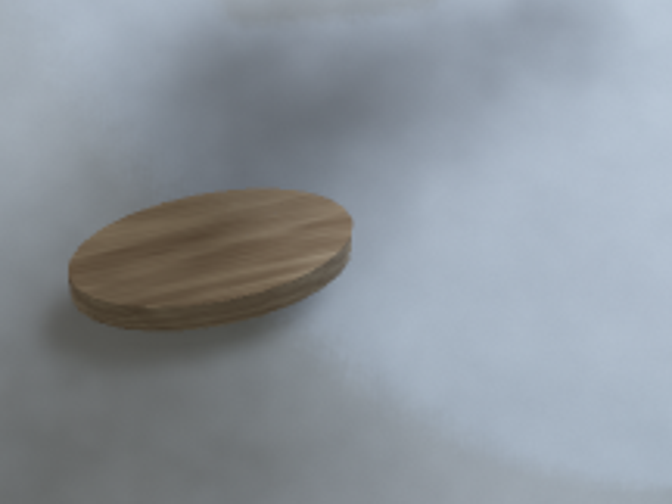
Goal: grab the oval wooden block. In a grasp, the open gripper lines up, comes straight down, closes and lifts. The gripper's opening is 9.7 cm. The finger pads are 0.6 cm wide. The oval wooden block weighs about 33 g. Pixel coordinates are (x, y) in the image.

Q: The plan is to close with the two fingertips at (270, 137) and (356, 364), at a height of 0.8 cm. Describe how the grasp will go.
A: It's held firmly, and lifts cleanly.
